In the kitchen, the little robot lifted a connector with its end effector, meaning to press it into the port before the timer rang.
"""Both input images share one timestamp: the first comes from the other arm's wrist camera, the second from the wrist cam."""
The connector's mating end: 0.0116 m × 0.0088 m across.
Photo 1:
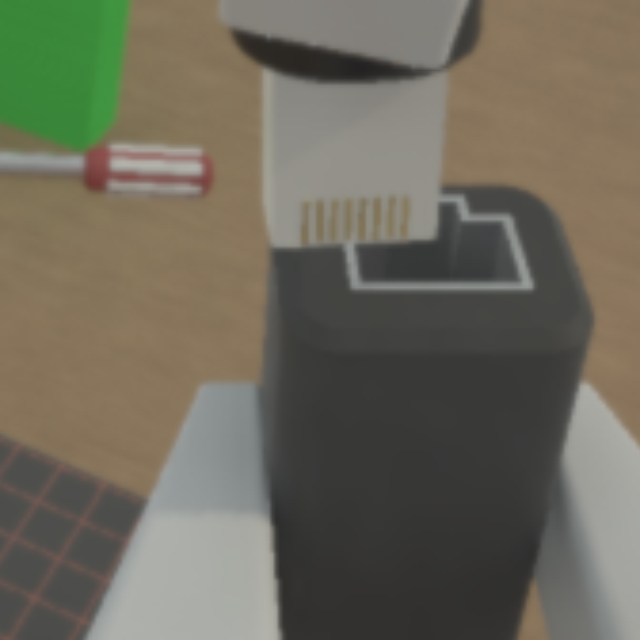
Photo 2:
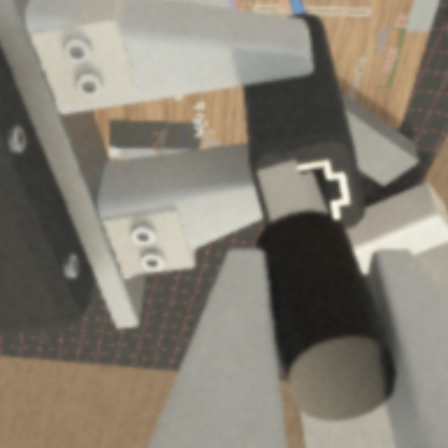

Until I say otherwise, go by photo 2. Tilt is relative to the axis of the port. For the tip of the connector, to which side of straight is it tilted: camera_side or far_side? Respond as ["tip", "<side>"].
["tip", "far_side"]

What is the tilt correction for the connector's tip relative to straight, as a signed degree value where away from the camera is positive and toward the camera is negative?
-2.3°

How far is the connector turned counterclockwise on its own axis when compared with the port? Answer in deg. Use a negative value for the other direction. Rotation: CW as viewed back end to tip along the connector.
2.6

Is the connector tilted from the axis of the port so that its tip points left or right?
Left

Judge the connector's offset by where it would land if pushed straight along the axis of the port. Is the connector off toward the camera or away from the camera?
toward the camera

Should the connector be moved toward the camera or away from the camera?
away from the camera
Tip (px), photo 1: (346, 219)
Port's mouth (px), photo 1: (433, 251)
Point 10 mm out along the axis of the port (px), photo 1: (448, 149)
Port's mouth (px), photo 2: (309, 194)
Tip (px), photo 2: (283, 190)
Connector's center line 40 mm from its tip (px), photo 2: (343, 380)
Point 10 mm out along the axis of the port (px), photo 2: (316, 233)
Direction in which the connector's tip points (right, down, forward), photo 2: [-0.07, -0.49, 0.87]
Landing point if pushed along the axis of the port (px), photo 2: (280, 165)
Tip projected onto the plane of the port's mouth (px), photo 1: (339, 287)

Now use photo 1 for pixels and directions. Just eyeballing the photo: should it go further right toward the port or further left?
It should go further right.

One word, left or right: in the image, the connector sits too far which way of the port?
left

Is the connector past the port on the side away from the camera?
No
